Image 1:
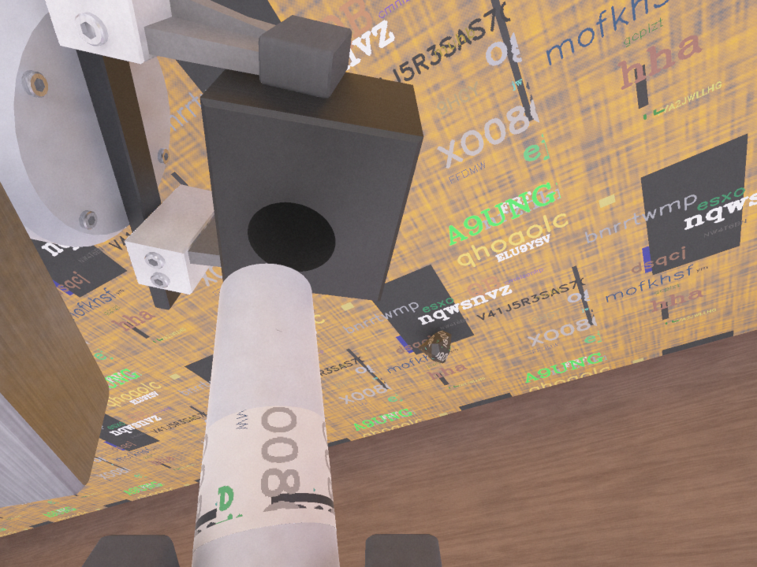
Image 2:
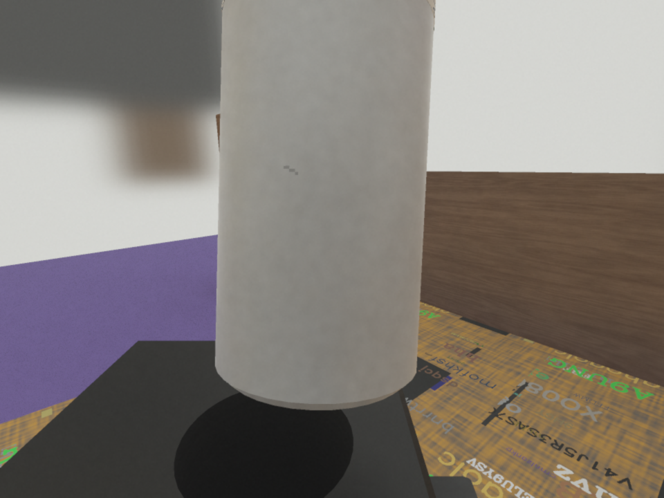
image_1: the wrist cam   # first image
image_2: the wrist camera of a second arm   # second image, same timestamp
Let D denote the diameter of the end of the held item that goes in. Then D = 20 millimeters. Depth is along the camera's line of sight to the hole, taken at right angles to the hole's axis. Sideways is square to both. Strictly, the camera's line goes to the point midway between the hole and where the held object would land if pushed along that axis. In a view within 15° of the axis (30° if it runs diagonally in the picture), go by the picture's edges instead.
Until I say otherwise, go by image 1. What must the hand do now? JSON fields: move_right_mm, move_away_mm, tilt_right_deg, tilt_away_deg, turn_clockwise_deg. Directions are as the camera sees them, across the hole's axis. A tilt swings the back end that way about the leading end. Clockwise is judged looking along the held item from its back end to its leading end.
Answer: {"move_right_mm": 2.4, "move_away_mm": -6.8, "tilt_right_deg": -11, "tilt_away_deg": 0, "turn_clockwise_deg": 0}
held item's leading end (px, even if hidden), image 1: [267, 291]
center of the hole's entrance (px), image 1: [292, 239]
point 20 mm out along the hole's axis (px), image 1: [277, 299]
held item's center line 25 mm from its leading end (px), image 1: [267, 391]
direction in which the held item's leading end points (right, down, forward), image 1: [-0.19, -0.73, 0.66]
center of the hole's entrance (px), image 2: [267, 438]
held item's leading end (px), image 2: [316, 365]
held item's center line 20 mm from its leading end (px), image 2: [323, 170]
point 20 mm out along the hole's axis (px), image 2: [259, 283]
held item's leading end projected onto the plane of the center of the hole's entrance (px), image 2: [318, 463]
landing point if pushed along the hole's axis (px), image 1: [276, 257]

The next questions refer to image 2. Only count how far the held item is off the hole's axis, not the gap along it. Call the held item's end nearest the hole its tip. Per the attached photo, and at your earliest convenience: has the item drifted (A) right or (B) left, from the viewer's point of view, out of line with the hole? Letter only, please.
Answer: A

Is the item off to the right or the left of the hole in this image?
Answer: The right
